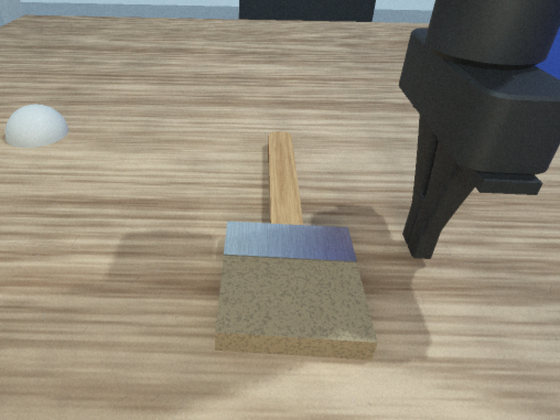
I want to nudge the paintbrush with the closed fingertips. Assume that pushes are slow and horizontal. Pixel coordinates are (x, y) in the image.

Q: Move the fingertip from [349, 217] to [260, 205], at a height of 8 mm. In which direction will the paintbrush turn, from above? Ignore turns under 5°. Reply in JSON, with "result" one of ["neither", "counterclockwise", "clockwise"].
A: {"result": "counterclockwise"}
